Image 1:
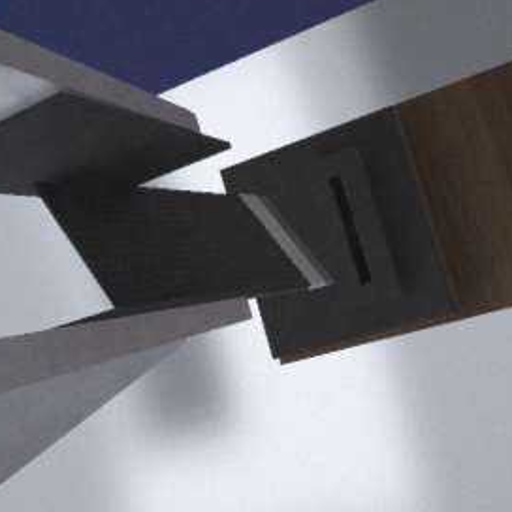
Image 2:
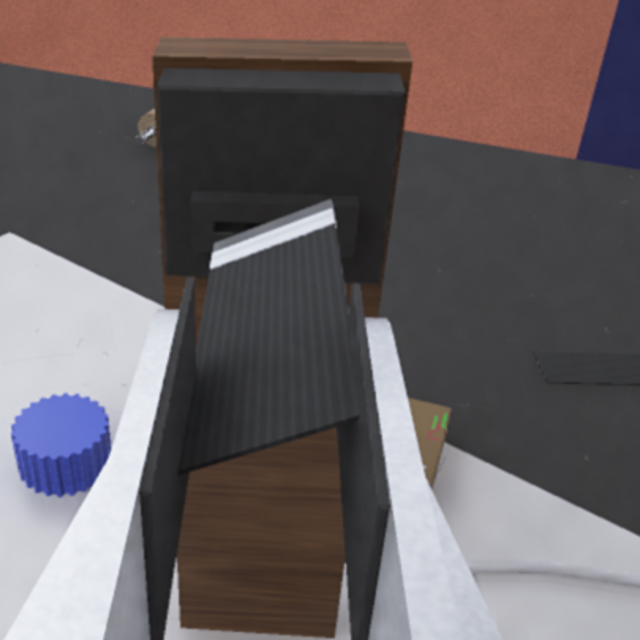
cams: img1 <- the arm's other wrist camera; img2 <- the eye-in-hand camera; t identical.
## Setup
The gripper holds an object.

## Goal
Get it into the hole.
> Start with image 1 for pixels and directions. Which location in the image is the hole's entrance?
[350, 228]

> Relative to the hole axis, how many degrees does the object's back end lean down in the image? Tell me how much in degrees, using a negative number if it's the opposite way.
1

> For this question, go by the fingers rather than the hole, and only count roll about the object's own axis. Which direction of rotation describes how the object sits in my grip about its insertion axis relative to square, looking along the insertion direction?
Counterclockwise

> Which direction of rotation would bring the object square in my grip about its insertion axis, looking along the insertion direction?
Clockwise

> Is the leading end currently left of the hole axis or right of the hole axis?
left

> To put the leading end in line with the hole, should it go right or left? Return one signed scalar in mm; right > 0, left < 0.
7.0

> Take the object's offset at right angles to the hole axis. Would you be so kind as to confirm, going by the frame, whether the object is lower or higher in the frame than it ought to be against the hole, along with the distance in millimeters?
Lower, 2.2 mm

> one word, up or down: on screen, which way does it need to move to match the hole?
up

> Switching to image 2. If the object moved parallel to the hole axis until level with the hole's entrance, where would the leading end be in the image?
[274, 192]

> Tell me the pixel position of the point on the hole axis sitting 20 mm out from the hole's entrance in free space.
[270, 290]

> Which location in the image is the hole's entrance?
[273, 229]

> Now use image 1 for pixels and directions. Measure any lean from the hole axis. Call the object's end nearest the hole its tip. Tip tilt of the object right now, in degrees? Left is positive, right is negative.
-6°

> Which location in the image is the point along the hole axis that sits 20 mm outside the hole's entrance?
[322, 225]

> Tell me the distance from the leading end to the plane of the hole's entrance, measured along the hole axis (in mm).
11.5 mm

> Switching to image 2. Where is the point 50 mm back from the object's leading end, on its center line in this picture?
[268, 396]

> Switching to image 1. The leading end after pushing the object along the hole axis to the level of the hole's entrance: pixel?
[314, 240]

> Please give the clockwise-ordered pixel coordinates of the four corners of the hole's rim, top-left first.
[329, 177], [339, 173], [372, 281], [361, 284]

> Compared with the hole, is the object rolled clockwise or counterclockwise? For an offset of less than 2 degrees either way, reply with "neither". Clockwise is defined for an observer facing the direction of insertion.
counterclockwise

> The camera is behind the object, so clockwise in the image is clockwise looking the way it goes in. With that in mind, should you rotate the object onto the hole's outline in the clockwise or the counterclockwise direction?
Rotate it in the clockwise direction.

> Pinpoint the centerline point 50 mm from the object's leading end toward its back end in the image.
[125, 245]

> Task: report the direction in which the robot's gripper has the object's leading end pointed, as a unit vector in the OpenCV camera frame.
[0.50, -0.01, 0.87]

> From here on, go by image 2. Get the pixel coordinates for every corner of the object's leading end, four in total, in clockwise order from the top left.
[214, 243], [330, 199], [332, 204], [216, 248]

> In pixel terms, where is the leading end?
[272, 224]

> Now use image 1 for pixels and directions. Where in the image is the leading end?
[296, 239]

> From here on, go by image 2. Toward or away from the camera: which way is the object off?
Toward the camera
